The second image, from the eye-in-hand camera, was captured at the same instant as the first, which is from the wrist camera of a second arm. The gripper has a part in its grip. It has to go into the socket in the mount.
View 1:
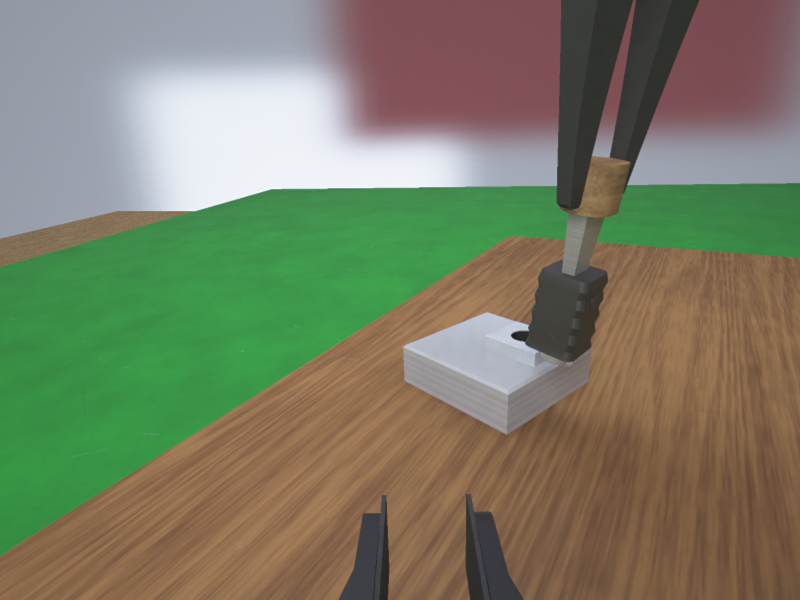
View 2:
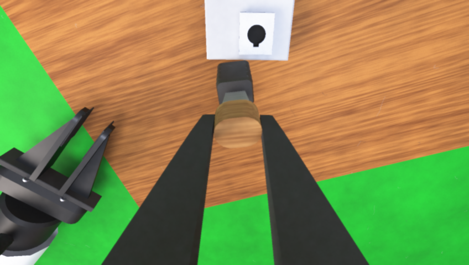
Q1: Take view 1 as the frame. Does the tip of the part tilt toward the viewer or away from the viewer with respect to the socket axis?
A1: away
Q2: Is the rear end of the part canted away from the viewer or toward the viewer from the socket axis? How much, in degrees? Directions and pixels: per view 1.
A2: toward, 2°
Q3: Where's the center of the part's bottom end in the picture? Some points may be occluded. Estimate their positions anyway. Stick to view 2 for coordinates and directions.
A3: (234, 71)
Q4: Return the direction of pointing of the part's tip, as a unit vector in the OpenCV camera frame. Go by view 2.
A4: [-0.03, -0.58, 0.81]
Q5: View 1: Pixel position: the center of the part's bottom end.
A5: (555, 358)
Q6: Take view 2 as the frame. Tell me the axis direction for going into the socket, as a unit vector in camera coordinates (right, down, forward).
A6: [0.01, -0.47, 0.88]
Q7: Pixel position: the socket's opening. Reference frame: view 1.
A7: (525, 336)
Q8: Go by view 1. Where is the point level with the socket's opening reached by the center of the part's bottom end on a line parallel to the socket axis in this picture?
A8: (554, 365)
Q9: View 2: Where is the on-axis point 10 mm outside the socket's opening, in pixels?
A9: (257, 36)
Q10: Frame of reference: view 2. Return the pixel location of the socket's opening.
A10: (256, 34)
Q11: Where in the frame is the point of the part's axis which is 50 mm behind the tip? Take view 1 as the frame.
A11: (579, 248)
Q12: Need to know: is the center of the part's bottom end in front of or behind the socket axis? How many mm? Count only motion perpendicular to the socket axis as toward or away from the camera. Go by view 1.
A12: in front, 29.0 mm
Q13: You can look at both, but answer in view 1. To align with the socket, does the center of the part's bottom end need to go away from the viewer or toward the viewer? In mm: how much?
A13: away, 29.0 mm
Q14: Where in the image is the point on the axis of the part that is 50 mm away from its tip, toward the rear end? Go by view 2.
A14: (236, 101)
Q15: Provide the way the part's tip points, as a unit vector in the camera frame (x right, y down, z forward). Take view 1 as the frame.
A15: [-0.07, 0.91, 0.40]
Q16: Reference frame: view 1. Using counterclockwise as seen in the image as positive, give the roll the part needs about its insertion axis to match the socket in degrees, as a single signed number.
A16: -7
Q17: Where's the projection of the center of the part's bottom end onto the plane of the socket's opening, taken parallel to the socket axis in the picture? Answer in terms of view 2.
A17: (234, 70)
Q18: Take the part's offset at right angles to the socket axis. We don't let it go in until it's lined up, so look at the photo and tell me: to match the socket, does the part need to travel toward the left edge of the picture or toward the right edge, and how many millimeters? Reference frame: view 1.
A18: Toward the left edge, 13.8 mm
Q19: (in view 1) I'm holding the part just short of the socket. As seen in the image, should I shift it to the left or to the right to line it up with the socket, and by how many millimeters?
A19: To the left, 13.8 mm
